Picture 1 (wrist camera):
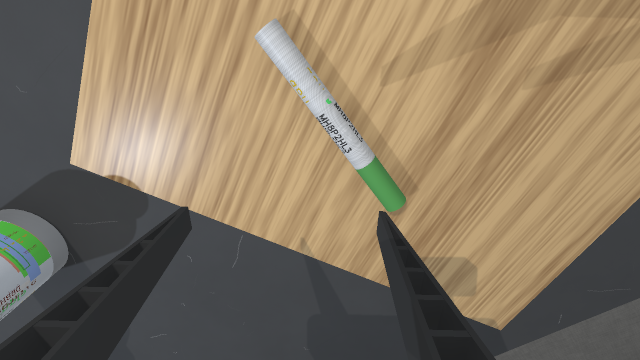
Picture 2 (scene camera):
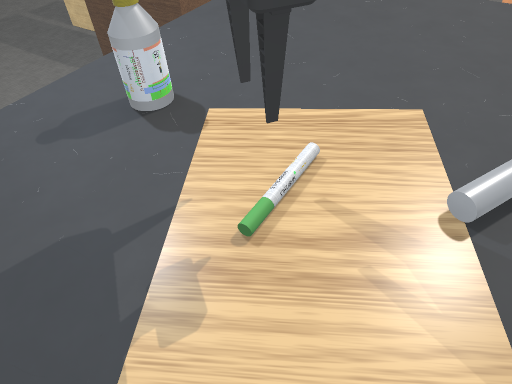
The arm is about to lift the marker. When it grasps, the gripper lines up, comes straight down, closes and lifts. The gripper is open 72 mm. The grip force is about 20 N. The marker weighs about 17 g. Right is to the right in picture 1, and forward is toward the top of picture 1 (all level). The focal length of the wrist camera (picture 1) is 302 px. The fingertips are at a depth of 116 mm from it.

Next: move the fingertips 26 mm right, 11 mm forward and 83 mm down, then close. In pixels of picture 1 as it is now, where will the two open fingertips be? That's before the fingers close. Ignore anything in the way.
(282, 131) and (398, 134)

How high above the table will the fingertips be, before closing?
15 mm

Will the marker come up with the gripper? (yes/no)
no
